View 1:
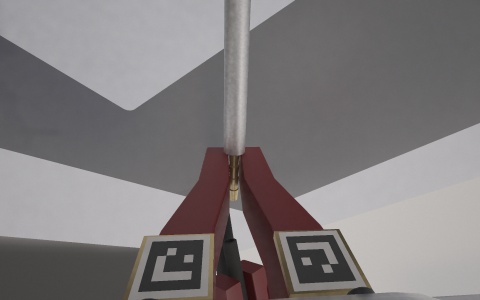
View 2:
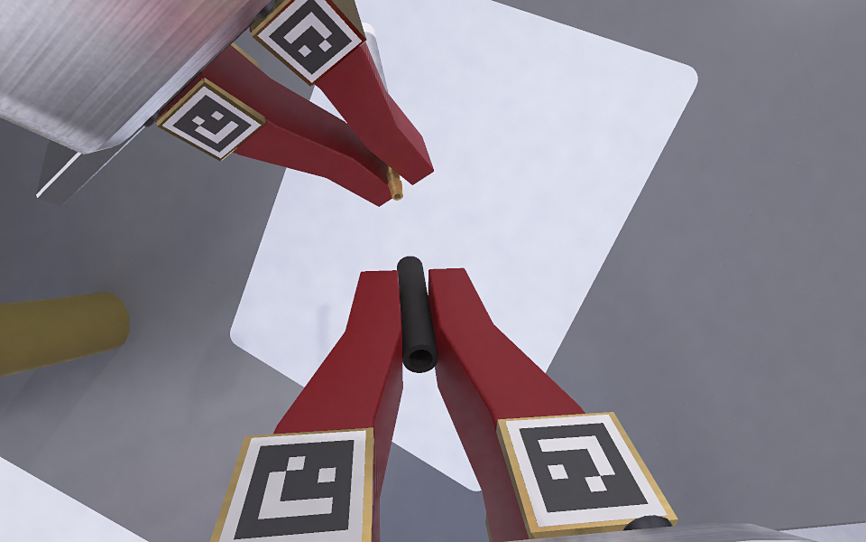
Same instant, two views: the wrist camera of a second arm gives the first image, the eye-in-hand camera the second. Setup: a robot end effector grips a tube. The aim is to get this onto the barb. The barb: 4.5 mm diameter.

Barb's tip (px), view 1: x=233, y=198
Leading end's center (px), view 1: x=229, y=240
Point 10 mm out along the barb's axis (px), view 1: x=232, y=216
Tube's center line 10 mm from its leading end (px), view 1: x=233, y=260
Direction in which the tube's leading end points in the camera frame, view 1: [-0.19, -0.98, 0.03]
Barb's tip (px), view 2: x=397, y=196
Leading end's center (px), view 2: x=409, y=267
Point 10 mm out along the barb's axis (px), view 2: x=402, y=220
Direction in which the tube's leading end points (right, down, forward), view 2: [-0.10, -0.47, 0.88]
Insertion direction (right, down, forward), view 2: [-0.19, -0.81, 0.56]
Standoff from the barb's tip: 25.9 mm
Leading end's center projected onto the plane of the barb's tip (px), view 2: x=396, y=200
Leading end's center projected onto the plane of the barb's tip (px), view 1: x=229, y=197
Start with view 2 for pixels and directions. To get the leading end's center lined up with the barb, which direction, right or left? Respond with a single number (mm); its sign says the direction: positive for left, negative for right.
-0.7
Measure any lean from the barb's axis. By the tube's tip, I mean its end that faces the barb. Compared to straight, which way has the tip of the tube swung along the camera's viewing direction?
Away from the camera
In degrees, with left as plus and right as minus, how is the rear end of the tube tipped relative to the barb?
+2°
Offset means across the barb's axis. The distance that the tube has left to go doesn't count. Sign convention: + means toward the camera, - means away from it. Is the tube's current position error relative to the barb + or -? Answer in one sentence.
The error is -.
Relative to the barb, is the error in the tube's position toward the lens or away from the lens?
Away from the lens
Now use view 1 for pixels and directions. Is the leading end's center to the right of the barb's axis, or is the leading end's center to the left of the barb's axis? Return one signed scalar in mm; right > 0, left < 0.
-1.6
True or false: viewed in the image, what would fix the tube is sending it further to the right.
True
